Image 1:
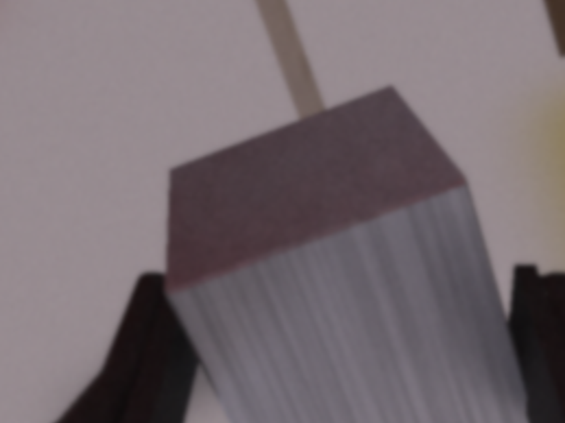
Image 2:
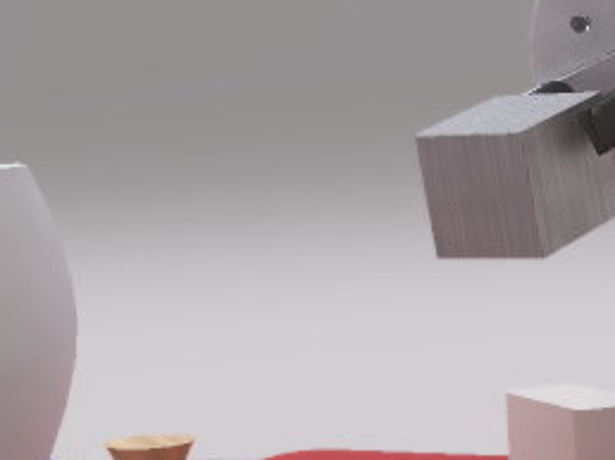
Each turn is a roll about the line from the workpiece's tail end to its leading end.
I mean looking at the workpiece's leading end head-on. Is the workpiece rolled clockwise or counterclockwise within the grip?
clockwise

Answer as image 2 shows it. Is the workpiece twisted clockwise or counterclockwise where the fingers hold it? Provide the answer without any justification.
clockwise

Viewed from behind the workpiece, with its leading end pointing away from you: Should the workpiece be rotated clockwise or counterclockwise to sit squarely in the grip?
clockwise
